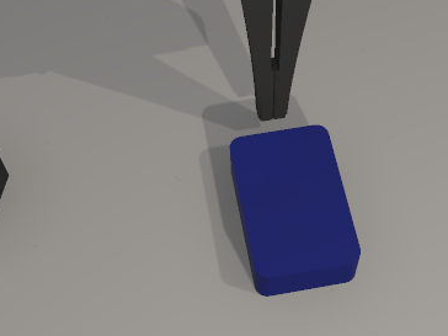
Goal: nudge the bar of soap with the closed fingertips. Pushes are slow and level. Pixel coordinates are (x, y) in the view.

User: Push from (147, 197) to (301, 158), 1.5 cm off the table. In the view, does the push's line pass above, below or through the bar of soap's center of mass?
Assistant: Above it

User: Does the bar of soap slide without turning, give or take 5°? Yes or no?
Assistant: No
